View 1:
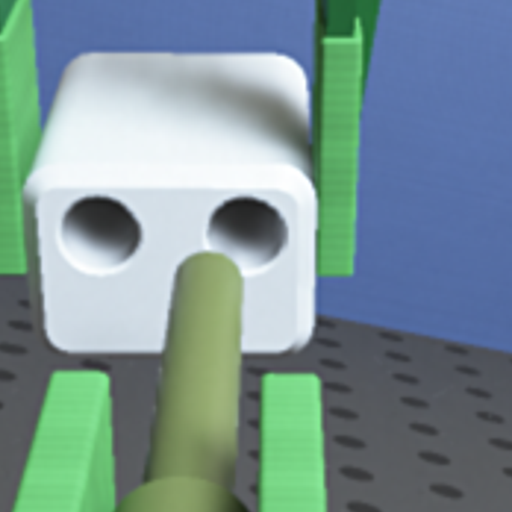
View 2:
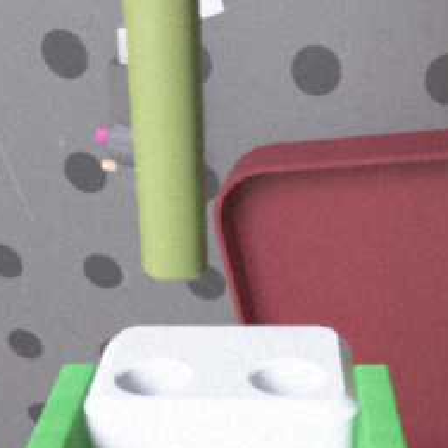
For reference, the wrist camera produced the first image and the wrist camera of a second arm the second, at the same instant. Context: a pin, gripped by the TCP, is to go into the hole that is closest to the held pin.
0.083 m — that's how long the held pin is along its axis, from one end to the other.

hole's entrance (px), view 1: (245, 236)
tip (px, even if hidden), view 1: (208, 280)
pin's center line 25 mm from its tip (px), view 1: (200, 368)
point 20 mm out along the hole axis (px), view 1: (244, 300)
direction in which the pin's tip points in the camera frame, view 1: [0.00, -0.49, 0.87]
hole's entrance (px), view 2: (153, 376)
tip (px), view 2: (176, 271)
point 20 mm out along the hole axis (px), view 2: (143, 251)
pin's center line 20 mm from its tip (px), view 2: (168, 126)
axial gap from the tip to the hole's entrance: 18 mm
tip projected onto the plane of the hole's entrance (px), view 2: (182, 381)
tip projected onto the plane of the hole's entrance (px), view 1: (212, 225)
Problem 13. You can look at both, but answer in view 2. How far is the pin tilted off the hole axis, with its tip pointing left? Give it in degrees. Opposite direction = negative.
0
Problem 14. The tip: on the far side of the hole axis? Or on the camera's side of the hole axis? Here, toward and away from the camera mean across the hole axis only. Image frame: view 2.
camera's side
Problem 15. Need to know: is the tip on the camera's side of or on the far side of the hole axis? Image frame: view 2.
camera's side
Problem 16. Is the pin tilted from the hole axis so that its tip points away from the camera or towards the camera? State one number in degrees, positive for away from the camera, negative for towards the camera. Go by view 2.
2
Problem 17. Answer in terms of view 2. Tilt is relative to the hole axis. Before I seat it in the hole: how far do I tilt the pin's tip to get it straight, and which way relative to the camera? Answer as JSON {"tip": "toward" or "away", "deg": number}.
{"tip": "toward", "deg": 2}
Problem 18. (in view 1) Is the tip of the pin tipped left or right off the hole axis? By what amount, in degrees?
1° right
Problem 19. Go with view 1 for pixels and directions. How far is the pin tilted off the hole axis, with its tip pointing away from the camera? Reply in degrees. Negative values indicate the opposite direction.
2
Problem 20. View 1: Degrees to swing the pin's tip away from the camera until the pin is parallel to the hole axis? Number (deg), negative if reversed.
-2
